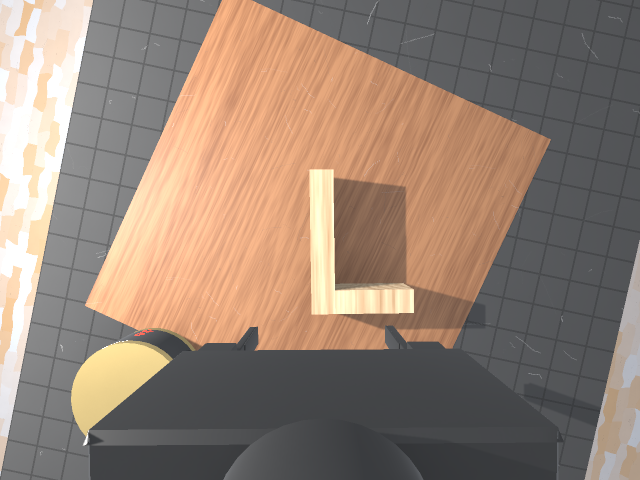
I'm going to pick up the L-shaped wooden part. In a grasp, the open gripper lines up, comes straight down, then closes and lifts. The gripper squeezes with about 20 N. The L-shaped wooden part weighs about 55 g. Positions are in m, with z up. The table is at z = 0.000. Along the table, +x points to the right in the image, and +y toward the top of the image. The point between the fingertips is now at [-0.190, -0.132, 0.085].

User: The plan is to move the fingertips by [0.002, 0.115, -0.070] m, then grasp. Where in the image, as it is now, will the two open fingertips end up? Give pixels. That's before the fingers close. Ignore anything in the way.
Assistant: [279, 163] and [369, 162]

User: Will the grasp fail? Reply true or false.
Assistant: true

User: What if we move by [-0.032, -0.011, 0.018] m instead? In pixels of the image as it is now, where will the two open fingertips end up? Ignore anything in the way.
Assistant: [188, 369] and [330, 368]

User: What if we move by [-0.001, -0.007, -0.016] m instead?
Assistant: [262, 337] and [377, 336]
